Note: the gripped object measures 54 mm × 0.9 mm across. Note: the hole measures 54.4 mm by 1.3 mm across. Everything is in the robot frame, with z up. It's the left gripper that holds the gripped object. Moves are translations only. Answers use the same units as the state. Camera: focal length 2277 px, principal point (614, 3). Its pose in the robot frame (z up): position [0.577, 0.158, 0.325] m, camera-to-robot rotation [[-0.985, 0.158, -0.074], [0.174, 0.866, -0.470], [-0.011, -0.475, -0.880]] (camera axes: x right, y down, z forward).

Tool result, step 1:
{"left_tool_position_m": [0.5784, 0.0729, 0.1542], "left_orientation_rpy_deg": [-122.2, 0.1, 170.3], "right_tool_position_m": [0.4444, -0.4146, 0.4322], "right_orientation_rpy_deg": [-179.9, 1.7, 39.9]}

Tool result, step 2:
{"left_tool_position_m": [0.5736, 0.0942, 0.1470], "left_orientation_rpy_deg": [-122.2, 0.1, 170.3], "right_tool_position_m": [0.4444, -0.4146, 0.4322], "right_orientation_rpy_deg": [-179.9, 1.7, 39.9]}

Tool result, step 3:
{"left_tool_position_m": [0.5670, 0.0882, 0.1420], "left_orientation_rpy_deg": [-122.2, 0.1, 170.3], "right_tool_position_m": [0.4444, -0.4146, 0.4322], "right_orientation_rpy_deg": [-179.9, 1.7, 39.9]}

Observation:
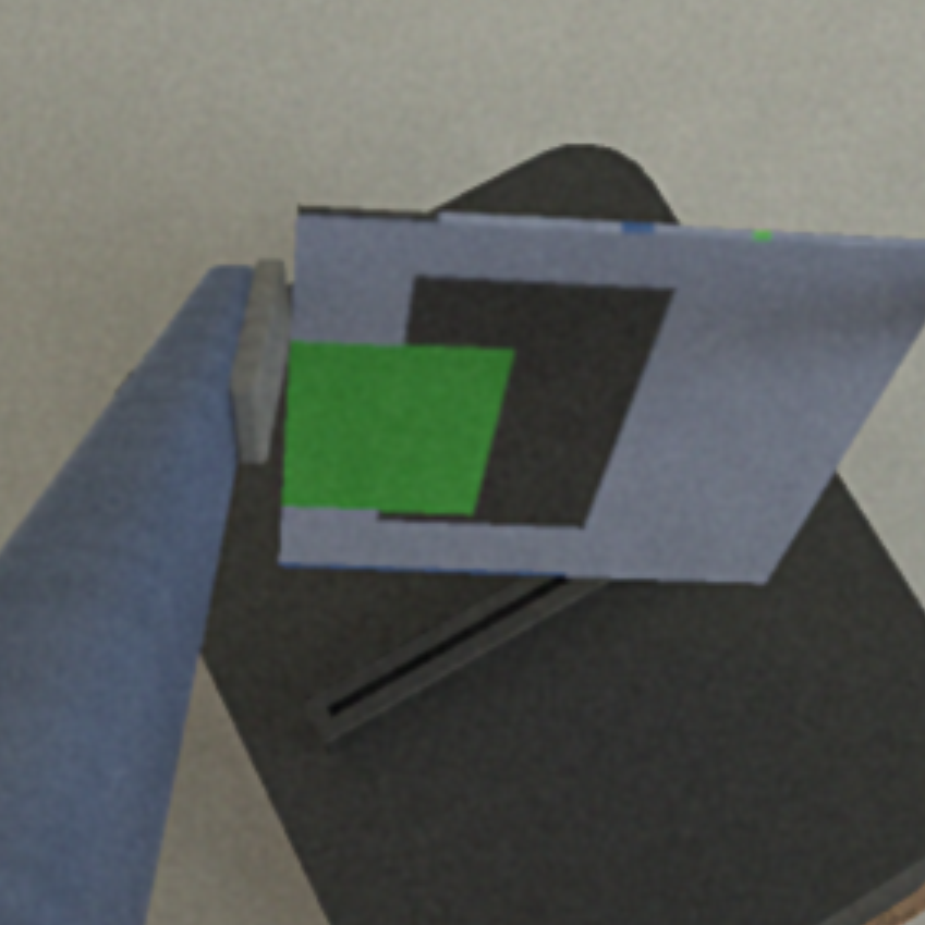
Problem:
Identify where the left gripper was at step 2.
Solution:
[0.5736, 0.0942, 0.1470]
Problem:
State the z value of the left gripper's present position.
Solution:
0.1420 m
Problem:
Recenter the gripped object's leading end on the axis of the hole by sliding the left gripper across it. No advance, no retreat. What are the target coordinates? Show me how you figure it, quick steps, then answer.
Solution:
Now at [0.5670, 0.0882, 0.1420]
Move by [-0.0014, 0.0000, 0.0000]
x: 0.5670 - 0.0014 = 0.5656
y: 0.0882 + 0.0000 = 0.0882
z: 0.1420 + 0.0000 = 0.1420
Answer: [0.5656, 0.0882, 0.1420]
